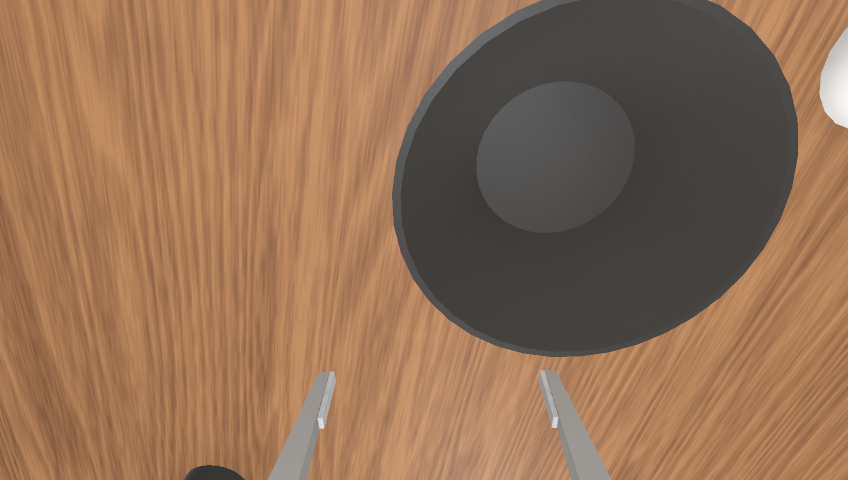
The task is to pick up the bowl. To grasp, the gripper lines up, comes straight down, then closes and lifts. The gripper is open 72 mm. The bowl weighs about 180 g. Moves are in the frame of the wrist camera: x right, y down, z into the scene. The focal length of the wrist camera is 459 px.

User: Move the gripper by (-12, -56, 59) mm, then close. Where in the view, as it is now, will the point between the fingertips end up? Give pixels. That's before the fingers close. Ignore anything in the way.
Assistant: (408, 224)

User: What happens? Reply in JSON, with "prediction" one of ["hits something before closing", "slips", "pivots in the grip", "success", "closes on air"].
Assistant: {"prediction": "pivots in the grip"}
